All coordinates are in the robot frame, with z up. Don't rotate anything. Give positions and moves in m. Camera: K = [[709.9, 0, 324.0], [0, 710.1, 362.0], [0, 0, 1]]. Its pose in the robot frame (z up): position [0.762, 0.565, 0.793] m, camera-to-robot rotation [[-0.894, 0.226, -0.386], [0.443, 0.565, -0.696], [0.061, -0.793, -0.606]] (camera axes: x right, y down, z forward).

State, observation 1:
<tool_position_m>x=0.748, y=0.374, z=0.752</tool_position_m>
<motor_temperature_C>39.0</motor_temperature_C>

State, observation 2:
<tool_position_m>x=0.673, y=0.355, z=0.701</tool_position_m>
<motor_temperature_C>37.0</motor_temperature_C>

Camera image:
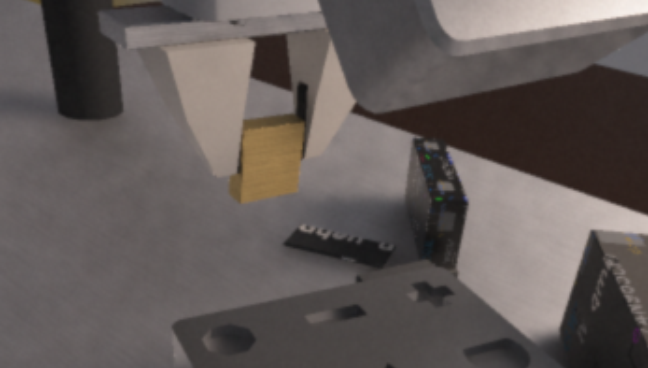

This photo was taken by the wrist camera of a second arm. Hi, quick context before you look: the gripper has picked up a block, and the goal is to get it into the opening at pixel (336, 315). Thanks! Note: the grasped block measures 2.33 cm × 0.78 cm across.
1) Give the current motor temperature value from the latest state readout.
37.0 C

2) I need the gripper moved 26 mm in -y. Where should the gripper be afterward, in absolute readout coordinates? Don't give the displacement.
x=0.673, y=0.329, z=0.701
